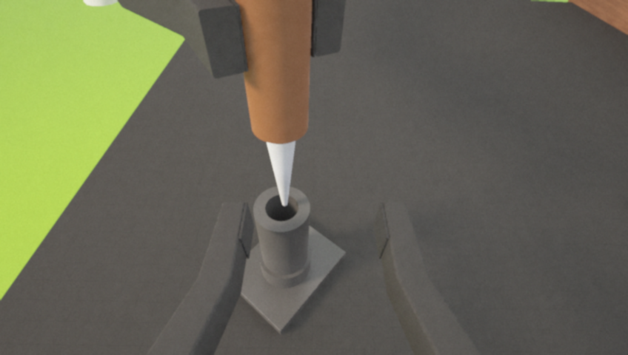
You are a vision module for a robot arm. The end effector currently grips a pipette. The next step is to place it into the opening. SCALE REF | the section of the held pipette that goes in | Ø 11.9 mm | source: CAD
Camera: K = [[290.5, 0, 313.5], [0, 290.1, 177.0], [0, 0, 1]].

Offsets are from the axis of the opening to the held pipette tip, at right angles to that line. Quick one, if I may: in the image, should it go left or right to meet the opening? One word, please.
left
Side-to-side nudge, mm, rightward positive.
-1.5 mm
